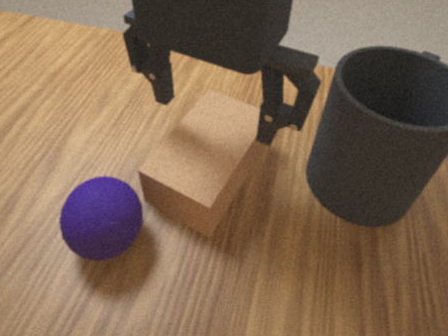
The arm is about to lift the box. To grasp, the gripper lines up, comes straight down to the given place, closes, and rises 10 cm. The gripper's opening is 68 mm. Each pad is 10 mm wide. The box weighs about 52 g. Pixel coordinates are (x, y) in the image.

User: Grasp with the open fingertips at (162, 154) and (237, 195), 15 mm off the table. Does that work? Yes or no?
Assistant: Yes
